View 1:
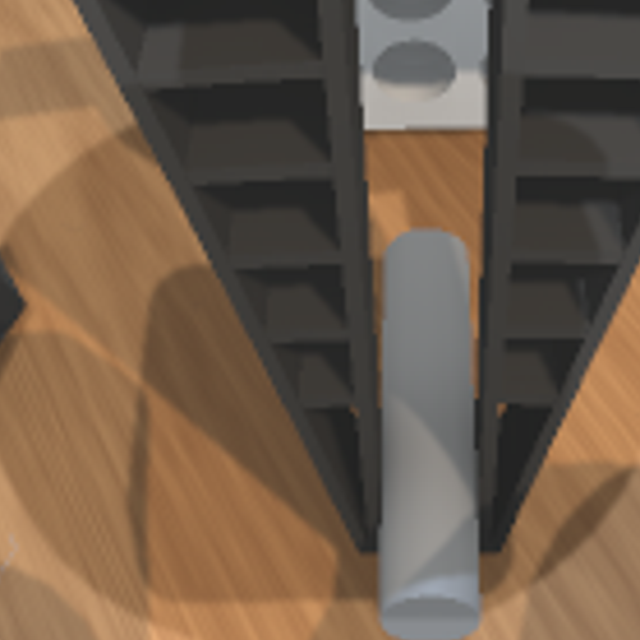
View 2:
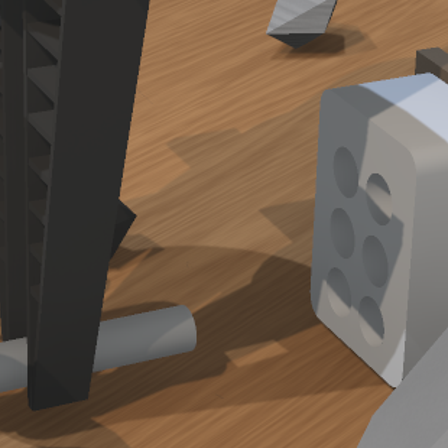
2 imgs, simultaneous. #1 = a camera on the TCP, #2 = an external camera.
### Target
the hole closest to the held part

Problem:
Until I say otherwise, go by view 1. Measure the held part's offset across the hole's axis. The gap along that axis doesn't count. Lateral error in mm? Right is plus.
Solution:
1 mm
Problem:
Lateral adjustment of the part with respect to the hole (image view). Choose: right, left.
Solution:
Left
